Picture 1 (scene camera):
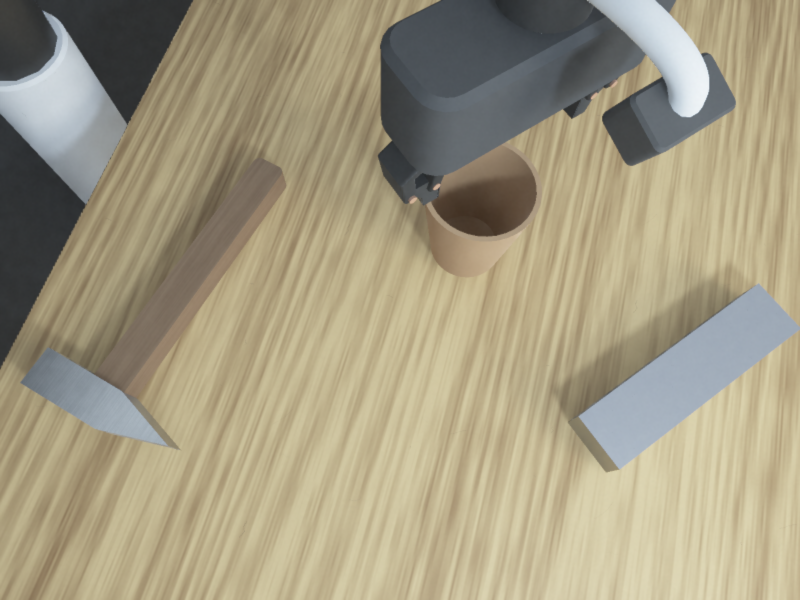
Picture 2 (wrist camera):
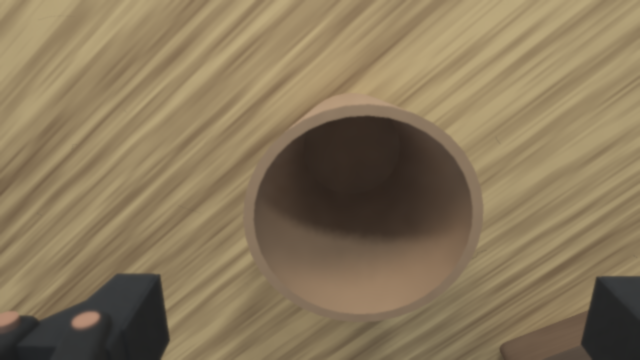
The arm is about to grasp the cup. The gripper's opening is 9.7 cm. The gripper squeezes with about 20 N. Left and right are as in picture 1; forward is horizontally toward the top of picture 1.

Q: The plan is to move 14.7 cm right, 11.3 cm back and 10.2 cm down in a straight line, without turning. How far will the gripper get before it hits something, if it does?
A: All the way
